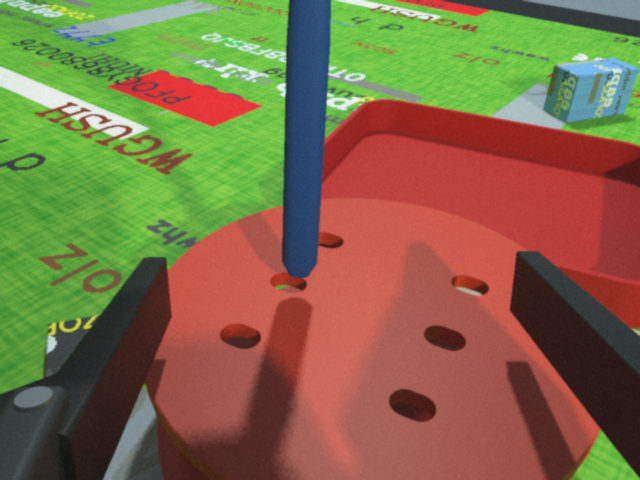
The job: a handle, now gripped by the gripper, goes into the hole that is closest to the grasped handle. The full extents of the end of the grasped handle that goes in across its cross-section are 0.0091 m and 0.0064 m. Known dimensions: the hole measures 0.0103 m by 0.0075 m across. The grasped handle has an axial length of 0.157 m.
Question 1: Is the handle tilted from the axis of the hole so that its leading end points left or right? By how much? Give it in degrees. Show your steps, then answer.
Leading end at [299, 273]
50 mm back along its center line: [306, 83]
If it were straight, that would be at [302, 85]
The difference has a component of 4.1 px right
At about 4.7 px/mm, that's 4.1 / 4.7 = 0.9 mm
Its top leans asin(0.9 / 50) = 1° that way, so its leading end points left
=> 1 degree left
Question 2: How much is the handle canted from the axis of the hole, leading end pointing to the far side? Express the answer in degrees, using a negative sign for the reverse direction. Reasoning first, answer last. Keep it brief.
If it were straight, the handle would be seen about 52° from end-on
It's seen about 54° from end-on
Its top leans 54 - 52 = 2° to the far side, so its leading end points to the near side
=> -2
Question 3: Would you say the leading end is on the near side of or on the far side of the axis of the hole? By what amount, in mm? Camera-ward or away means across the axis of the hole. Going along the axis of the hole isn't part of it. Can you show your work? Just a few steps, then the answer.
Leading end at [299, 273], hole at [288, 282]
Gap along the axis ≈ 6.5 mm
Pushed straight in, it lands at [298, 292]
Its miss has a component of 10.0 px to the near side
Scale that way ≈ 2.36 px/mm
Offset = 10.0 / 2.36 = 4.2 mm
=> 4.2 mm to the near side
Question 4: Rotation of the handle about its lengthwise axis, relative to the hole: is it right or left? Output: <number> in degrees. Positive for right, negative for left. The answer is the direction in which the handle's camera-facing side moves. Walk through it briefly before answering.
Across its leading end, its midline runs from [288, 272] to [309, 274]
Matched to the hole, that would run from [289, 270] to [308, 276]
So it's rolled about 21° right
=> 21
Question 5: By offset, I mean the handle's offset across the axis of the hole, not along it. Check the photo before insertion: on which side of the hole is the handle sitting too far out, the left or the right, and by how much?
The right, 2.7 mm
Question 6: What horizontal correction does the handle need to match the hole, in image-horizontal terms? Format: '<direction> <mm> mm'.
left 2.7 mm
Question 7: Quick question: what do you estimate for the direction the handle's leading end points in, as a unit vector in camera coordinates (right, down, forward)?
[-0.05, 0.85, 0.53]
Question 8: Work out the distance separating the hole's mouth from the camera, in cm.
16.1 cm
